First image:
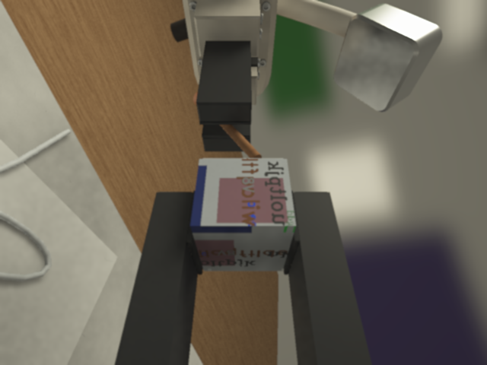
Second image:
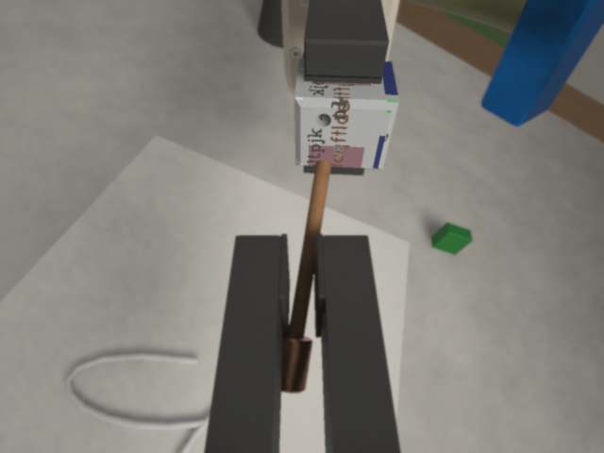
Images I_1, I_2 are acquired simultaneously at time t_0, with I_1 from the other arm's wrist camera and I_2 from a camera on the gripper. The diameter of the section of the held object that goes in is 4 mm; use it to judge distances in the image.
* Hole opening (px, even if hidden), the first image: (262, 195)
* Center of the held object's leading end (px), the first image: (257, 158)
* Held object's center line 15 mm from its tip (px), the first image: (238, 138)
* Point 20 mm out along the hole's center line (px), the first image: (259, 154)
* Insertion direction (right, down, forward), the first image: [0.00, 0.78, -0.62]
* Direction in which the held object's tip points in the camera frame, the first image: [0.49, 0.61, -0.62]
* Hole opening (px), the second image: (323, 120)
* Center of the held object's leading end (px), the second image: (323, 163)
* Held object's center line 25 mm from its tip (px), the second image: (308, 258)
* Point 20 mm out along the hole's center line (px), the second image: (321, 168)
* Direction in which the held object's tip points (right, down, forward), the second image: [0.16, -0.98, 0.14]
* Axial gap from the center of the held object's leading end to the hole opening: 17 mm
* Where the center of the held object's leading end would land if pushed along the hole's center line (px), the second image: (325, 123)
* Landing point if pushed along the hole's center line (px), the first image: (259, 194)

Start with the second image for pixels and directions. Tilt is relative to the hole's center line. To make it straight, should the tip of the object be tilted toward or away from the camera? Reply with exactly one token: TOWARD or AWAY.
AWAY

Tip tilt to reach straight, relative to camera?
29° away from the camera.

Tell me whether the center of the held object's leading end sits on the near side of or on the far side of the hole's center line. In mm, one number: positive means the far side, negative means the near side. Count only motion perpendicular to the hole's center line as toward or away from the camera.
1

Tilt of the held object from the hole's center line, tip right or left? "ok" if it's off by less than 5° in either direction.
Right

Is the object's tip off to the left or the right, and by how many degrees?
The right, 6°
